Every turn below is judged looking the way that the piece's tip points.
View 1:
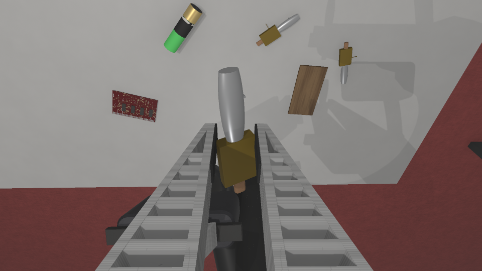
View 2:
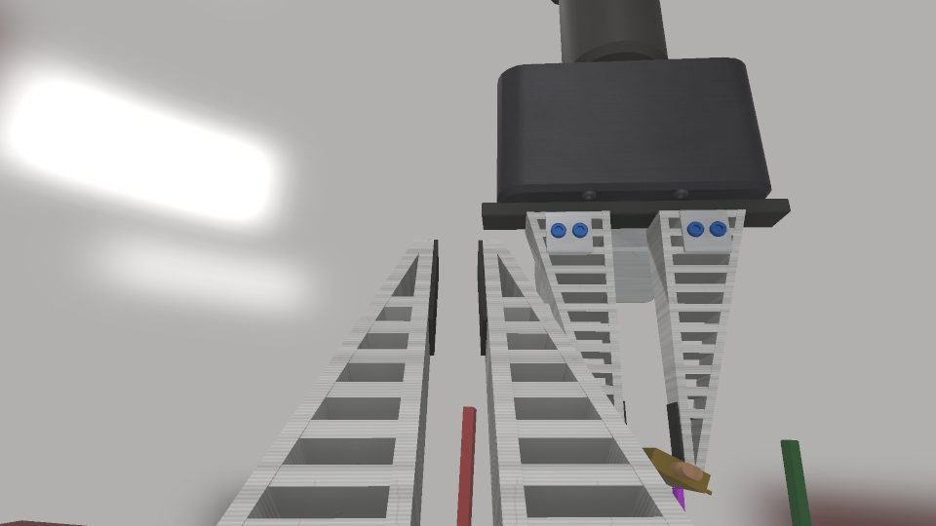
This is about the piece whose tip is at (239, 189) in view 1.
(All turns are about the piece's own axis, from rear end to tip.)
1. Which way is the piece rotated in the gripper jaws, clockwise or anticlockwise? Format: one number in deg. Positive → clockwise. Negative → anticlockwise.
-25
